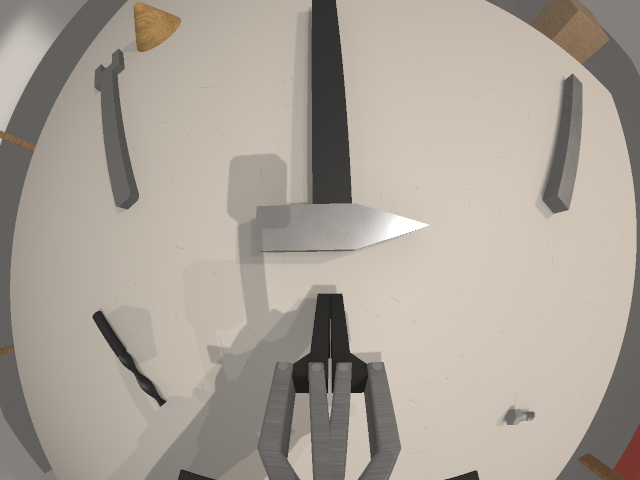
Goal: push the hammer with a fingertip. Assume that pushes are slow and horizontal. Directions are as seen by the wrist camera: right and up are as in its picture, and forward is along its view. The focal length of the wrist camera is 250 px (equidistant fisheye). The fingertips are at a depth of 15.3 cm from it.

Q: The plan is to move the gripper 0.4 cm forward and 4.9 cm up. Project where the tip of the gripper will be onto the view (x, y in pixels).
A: [330, 226]

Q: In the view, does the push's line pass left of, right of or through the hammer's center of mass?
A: Through it

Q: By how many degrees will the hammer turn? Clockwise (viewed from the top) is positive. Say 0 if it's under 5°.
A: 0
